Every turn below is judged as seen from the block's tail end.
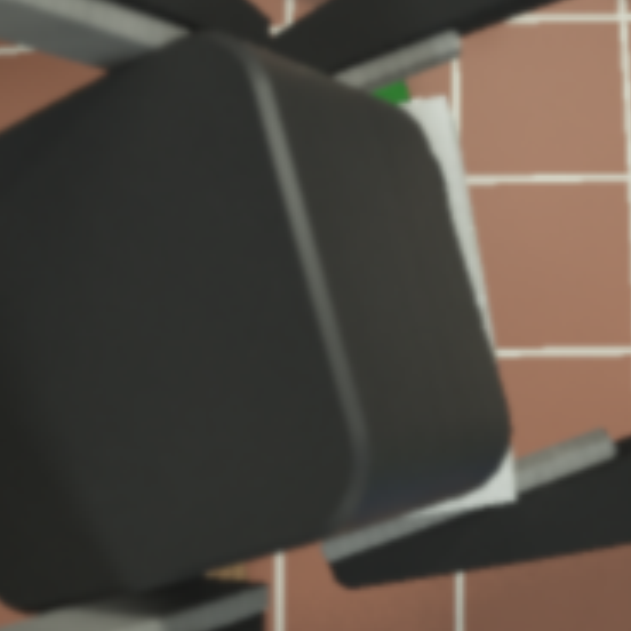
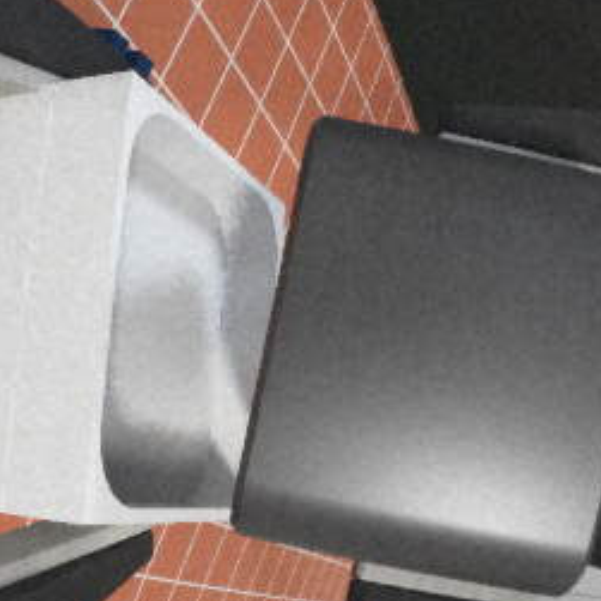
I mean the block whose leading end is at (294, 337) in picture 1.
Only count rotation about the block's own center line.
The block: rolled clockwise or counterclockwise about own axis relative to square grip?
Counterclockwise
